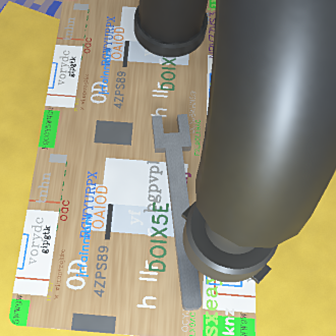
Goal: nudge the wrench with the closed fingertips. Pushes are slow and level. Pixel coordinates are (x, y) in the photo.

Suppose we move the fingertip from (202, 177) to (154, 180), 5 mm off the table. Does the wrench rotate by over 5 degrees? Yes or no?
Yes
